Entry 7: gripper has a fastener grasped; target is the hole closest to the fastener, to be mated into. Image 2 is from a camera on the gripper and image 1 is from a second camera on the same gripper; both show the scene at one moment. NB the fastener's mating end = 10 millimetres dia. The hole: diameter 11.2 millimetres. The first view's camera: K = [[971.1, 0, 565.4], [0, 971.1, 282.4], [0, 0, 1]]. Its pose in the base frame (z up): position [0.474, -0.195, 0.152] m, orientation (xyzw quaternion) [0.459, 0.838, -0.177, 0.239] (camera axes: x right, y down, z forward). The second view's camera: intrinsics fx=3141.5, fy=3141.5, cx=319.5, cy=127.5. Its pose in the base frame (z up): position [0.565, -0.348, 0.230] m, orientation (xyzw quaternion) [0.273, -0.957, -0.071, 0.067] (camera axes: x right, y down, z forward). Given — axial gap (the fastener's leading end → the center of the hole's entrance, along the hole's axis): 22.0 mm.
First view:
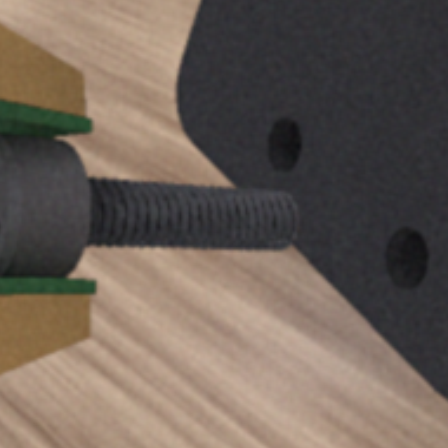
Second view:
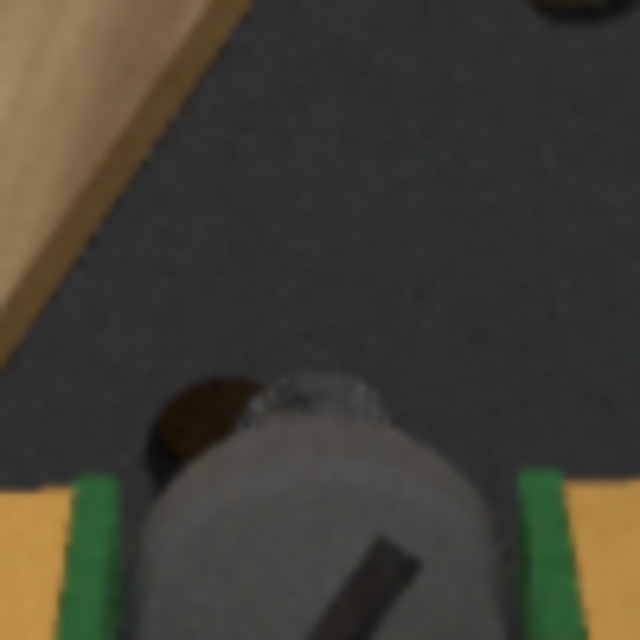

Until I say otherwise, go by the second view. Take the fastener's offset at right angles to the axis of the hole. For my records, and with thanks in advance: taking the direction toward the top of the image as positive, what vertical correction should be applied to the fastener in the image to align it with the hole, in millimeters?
-6 mm
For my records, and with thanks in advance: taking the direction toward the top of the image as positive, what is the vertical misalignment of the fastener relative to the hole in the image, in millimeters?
+6 mm
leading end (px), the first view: (282,221)
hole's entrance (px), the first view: (406,258)
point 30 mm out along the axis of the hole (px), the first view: (261,256)
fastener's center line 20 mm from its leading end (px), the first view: (167,215)
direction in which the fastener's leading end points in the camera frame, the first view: [0.61, -0.01, 0.79]
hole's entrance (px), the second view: (227,458)
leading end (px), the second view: (317,448)
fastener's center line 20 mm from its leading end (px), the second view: (318,528)
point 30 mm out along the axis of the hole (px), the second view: (214,573)
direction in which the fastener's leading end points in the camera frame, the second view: [0.00, -0.12, 0.99]
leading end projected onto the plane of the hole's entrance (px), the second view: (316,376)
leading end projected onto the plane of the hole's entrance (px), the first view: (384,226)
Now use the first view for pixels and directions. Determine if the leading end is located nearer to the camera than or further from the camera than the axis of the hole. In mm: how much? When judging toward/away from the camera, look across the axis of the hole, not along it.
6 mm further
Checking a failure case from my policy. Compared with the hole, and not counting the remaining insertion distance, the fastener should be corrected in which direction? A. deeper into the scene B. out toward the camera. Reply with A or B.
B
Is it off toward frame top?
Yes
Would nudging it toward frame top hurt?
Yes
